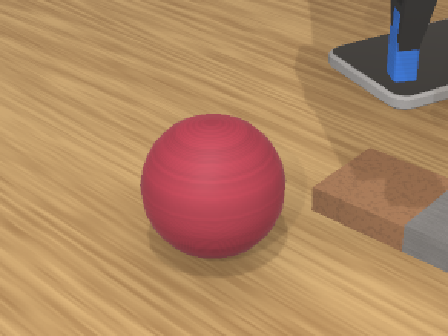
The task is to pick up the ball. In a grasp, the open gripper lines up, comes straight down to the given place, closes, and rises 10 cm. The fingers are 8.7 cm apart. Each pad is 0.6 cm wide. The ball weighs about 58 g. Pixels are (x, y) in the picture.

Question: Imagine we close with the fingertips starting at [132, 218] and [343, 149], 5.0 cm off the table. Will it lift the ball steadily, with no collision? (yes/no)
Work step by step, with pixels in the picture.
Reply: Way in: clear.
Between the pads: nothing. They close 1.1 cm to the side of it.
Answer: no
